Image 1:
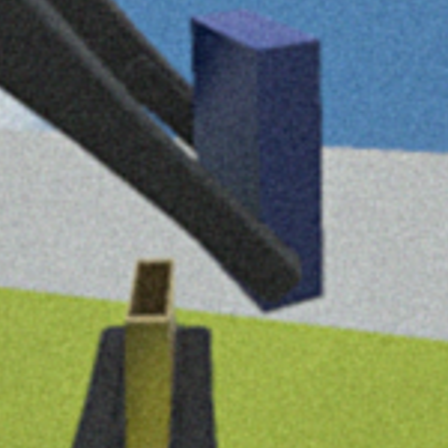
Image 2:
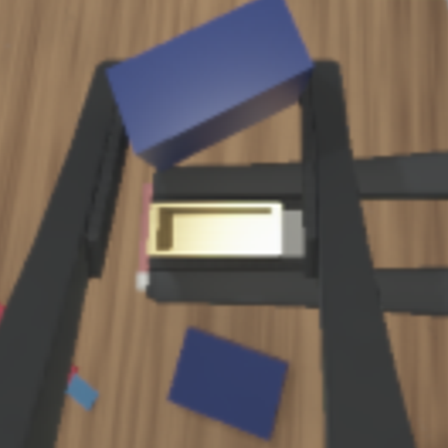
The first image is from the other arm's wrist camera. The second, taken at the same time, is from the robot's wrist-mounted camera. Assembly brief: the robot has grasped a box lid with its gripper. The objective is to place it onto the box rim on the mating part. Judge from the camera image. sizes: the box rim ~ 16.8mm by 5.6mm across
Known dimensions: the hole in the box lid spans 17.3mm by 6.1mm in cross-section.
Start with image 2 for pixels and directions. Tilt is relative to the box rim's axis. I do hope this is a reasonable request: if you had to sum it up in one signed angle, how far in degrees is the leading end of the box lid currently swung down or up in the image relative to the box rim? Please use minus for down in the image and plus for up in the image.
+2°
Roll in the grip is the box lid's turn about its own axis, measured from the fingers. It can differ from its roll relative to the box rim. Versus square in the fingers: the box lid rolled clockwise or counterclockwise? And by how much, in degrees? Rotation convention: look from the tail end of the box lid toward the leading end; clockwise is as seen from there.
24 degrees counterclockwise
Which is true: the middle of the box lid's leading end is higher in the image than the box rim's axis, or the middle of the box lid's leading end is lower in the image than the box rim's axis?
Higher
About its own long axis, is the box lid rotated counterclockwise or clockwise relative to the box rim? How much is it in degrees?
24 degrees counterclockwise
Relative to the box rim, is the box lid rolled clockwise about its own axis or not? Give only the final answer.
No
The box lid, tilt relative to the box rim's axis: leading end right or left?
Left
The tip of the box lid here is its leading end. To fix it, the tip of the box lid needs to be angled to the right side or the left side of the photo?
It needs to be angled to the right side.
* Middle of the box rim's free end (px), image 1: (151,287)
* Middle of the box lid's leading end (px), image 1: (257,271)
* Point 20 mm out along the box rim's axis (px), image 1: (150,145)
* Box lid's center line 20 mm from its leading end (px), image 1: (253,129)
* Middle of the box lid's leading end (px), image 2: (218,103)
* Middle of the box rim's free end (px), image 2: (214,228)
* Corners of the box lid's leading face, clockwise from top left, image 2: (137,105), (273,39), (300,102), (161,172)
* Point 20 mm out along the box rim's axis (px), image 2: (204,221)
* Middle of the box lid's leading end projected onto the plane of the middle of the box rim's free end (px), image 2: (220,106)
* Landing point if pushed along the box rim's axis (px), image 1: (257,288)
